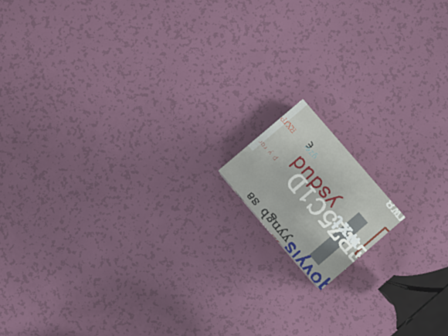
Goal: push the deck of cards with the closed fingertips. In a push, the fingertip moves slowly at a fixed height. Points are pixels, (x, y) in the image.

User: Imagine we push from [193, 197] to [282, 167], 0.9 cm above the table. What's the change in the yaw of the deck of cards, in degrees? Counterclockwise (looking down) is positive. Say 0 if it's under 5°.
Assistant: -28
